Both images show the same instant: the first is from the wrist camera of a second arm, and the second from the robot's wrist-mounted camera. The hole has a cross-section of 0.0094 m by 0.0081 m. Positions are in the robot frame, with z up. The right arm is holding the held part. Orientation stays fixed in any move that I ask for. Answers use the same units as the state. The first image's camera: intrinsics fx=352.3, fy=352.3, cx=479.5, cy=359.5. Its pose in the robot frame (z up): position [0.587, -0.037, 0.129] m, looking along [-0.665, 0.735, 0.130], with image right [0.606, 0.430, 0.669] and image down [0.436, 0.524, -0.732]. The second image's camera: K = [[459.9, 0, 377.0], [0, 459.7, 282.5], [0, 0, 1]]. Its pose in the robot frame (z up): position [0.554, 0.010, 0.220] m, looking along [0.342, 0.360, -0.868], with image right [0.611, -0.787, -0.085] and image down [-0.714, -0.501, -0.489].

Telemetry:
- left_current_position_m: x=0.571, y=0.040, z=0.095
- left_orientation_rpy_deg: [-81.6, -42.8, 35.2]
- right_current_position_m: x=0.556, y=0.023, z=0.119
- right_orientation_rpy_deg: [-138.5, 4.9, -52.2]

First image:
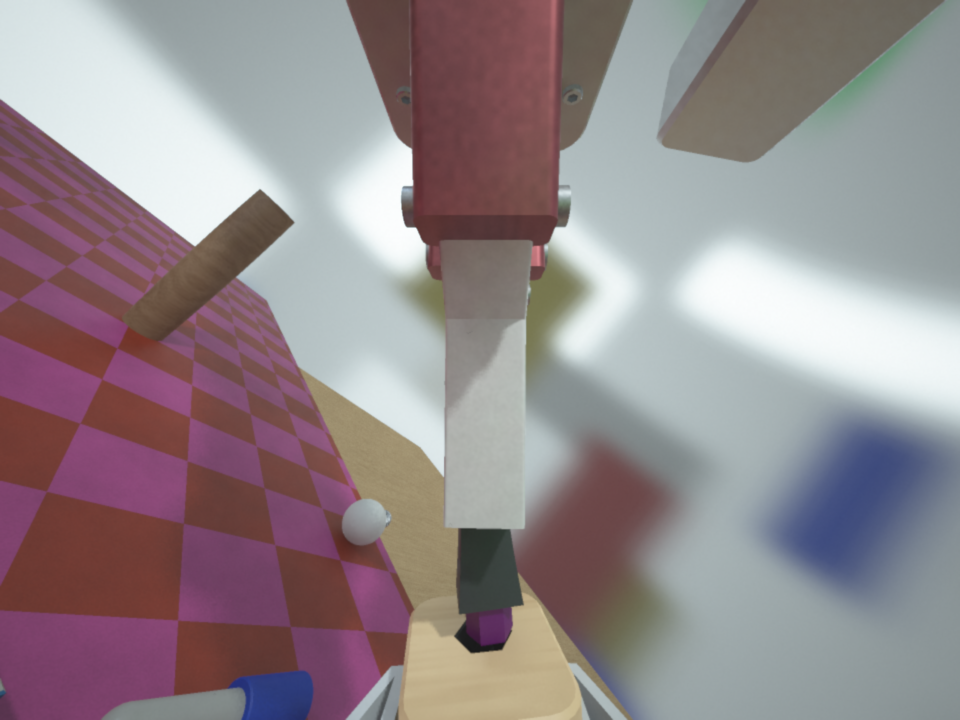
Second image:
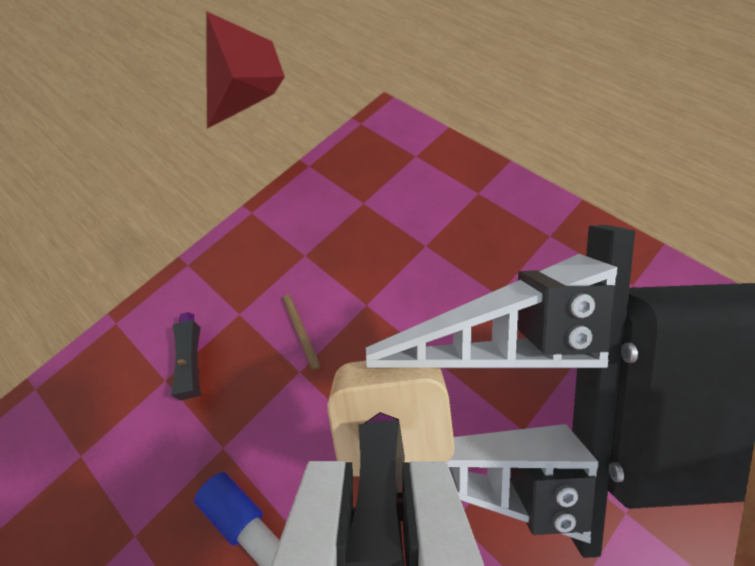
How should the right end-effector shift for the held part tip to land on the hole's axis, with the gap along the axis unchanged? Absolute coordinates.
x=0.555, y=0.022, z=0.118

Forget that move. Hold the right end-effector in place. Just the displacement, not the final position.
x=0.000, y=0.000, z=0.000

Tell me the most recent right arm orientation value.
[-138.5, 4.9, -52.2]
